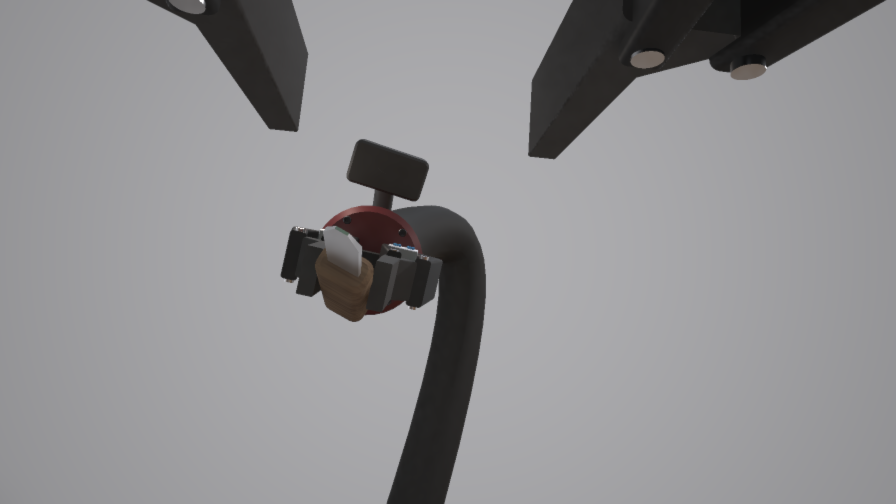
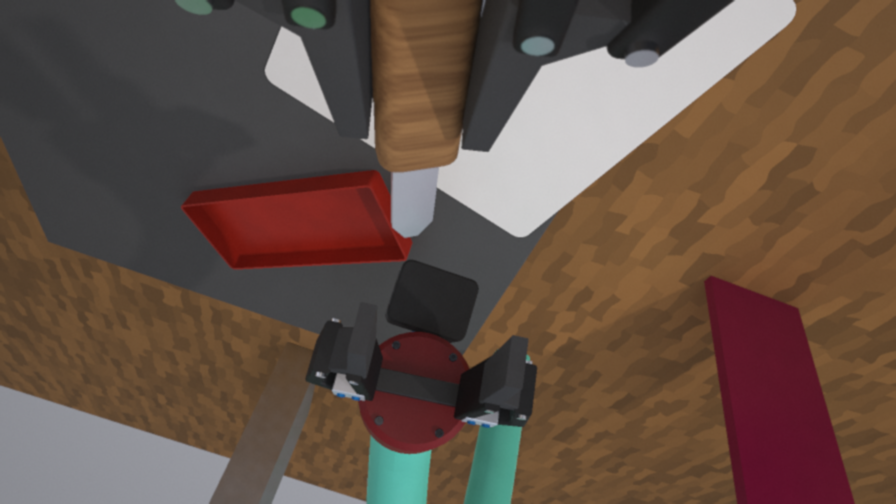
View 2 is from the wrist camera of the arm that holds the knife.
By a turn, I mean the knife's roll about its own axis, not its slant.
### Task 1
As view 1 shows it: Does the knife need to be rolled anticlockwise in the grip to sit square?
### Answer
Yes
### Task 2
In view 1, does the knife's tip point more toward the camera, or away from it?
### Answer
Toward
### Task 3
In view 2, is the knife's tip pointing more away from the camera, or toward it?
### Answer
Away
